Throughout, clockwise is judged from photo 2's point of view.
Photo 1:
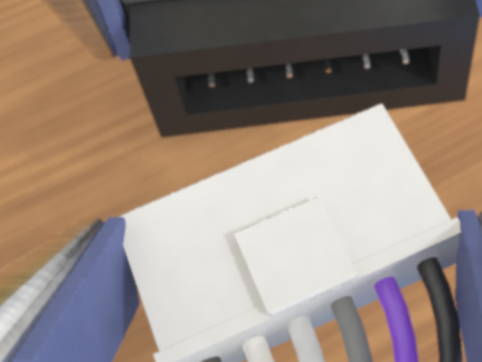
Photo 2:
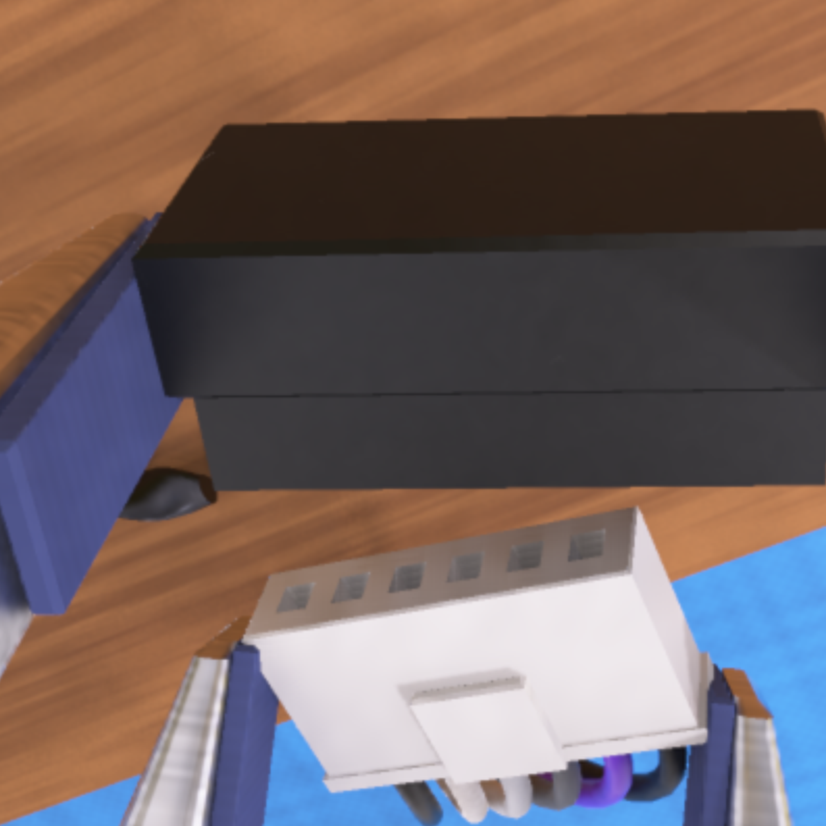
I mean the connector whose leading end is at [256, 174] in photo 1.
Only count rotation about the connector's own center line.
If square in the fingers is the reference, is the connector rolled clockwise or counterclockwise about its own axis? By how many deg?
Clockwise, 3°
